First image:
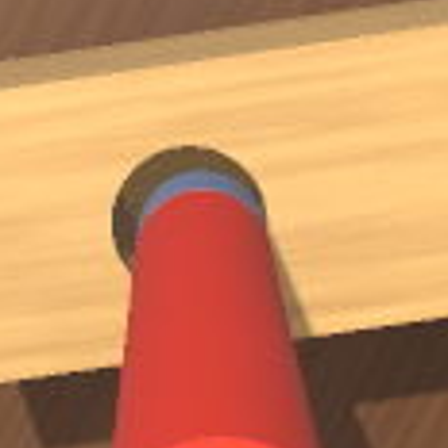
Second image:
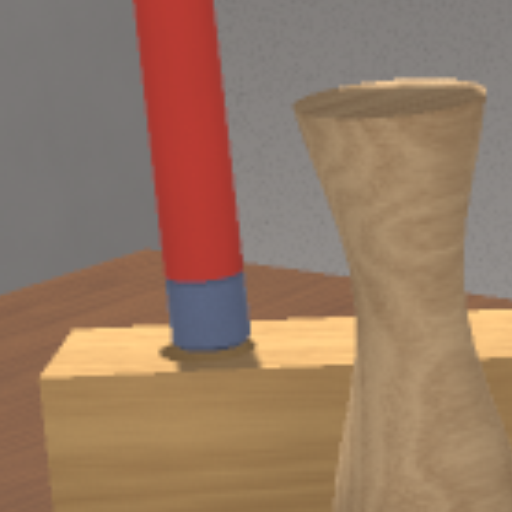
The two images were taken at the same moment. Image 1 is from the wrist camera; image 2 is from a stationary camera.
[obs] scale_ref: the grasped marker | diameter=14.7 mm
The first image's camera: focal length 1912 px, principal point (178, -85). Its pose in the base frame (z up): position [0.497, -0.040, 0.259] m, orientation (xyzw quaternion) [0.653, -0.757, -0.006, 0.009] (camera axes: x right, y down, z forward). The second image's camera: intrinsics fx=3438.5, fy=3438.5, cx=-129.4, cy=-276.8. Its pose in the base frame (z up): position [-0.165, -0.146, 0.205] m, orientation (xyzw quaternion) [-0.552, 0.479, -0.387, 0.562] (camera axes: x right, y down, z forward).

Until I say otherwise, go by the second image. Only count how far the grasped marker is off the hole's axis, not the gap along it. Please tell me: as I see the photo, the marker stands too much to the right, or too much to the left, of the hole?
Too much to the right
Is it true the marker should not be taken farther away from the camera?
No
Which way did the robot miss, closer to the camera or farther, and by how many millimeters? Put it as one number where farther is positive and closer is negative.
-1 mm
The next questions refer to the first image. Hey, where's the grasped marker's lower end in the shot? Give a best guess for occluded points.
(201, 232)
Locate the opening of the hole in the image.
(189, 223)
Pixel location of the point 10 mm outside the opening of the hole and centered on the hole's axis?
(190, 239)
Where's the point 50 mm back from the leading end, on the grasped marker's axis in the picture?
(208, 340)
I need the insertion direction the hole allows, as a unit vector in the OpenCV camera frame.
[-0.01, -0.02, 1.00]
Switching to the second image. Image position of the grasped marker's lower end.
(212, 342)
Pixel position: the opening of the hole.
(207, 348)
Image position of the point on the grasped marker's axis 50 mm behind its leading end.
(182, 77)
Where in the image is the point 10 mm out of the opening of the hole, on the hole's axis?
(201, 295)
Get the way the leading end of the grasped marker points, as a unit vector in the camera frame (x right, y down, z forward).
[0.12, 0.99, 0.07]
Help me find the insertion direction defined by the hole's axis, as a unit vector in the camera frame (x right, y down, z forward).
[0.11, 0.99, 0.07]
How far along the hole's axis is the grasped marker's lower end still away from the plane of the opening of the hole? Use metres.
0.001 m
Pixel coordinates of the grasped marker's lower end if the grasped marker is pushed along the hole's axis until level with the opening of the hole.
(212, 349)
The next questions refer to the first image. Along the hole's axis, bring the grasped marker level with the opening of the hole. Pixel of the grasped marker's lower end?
(201, 230)
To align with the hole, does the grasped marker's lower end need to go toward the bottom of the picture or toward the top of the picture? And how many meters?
Up, 0.001 m
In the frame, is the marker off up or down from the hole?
down
